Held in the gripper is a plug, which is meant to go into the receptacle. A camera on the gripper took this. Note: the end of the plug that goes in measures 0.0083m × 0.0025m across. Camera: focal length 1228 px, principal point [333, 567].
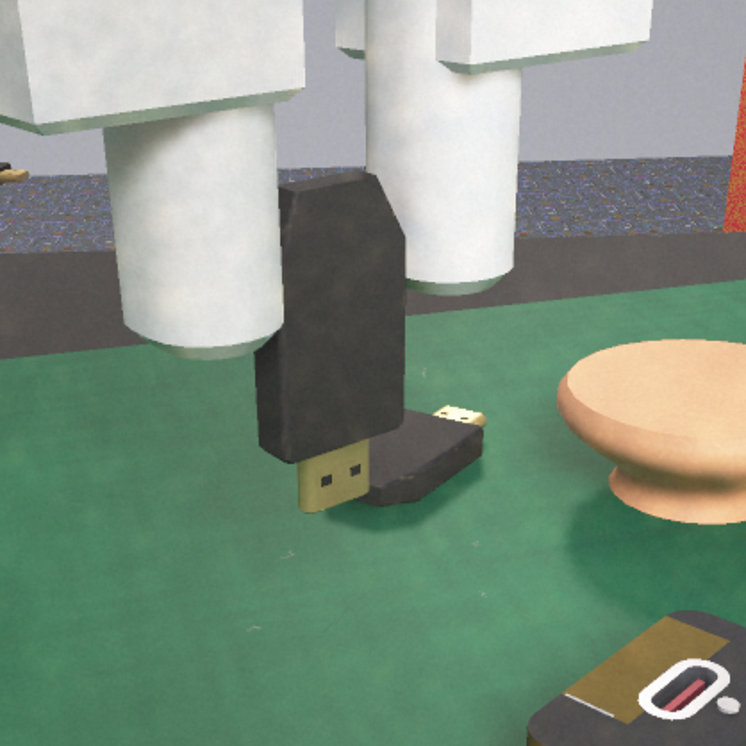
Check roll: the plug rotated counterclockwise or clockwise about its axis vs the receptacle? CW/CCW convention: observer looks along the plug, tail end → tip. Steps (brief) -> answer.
Across its tip, its midline runs from [301, 512] to [365, 489]
Matched to the receptacle, that would run from [305, 514] to [361, 486]
So it's rolled about 9° clockwise
Final answer: clockwise

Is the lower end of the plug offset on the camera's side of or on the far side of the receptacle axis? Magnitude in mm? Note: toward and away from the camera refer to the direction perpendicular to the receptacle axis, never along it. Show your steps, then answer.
Tip at [334, 500], receptacle at [684, 688]
Gap along the axis ≈ 11.7 mm
Pushed straight in, it lands at [336, 599]
Its miss has a component of 69.4 px away from the camera
Scale that way ≈ 5.4 px/mm
Offset = 69.4 / 5.4 = 12.9 mm
Final answer: far side, 12.9 mm

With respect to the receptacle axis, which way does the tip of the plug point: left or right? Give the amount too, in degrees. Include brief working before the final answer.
Tip at [334, 500]
30 mm back along its center line: [328, 202]
If it were straight, that would be at [325, 200]
The difference has a component of 3.7 px right
At about 11.04 px/mm, that's 3.7 / 11.04 = 0.3 mm
Its tail end leans asin(0.3 / 30) = 1° that way, so its tip points left
Final answer: left, 1 degree

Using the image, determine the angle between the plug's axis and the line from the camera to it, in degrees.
62 degrees
